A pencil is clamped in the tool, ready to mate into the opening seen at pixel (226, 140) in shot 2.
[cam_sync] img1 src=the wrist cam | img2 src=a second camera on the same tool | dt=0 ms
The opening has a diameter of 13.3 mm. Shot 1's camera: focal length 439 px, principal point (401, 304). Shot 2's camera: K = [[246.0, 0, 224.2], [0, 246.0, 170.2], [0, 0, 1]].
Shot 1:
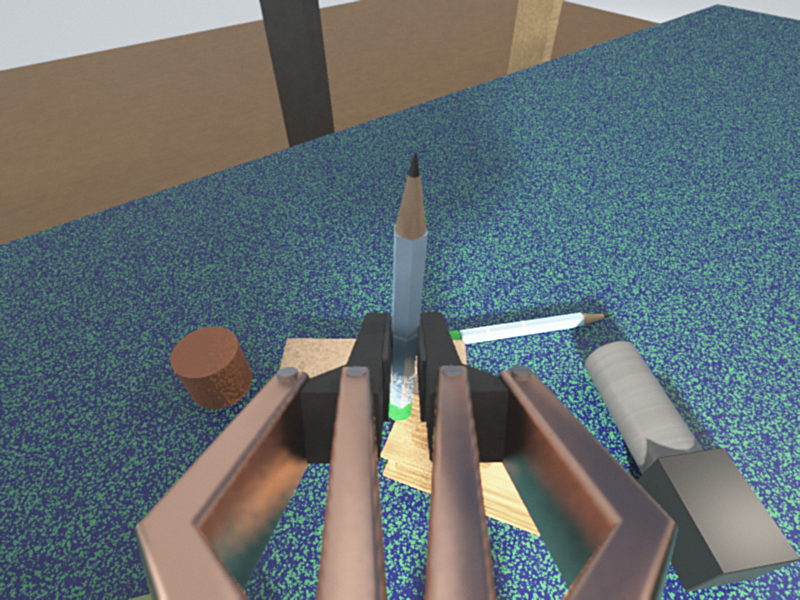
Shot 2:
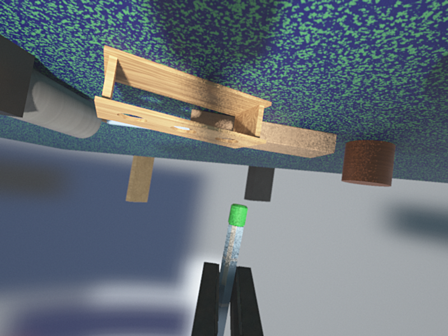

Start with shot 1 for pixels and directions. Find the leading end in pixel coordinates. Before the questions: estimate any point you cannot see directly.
(399, 412)
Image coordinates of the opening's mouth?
(425, 436)
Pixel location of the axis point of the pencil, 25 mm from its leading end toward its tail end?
(402, 375)
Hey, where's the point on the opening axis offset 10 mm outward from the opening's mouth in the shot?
(426, 425)
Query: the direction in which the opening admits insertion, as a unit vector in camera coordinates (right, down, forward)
[0.01, 0.69, 0.73]
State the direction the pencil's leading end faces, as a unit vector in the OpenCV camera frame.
[-0.03, 0.69, 0.72]
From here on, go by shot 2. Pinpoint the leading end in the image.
(239, 204)
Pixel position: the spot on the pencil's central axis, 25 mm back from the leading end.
(230, 252)
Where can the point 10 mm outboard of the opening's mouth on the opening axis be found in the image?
(224, 158)
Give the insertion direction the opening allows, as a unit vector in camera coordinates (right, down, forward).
[0.15, -0.99, 0.06]
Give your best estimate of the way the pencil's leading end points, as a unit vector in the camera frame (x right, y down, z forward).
[0.19, -0.98, 0.06]
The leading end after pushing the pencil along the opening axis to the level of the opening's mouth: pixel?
(248, 141)
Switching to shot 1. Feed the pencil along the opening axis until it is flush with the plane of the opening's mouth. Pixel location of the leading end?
(400, 450)
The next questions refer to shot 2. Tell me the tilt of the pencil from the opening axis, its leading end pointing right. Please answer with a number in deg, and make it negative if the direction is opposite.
2.4
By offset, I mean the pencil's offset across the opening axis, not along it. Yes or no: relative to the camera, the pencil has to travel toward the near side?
No
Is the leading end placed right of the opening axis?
yes
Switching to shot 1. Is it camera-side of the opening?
Yes.
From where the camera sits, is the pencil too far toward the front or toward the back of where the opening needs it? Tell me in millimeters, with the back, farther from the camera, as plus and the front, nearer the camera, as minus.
-7 mm
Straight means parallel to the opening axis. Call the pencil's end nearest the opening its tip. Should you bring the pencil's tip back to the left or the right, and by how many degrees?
The right, 2.4°
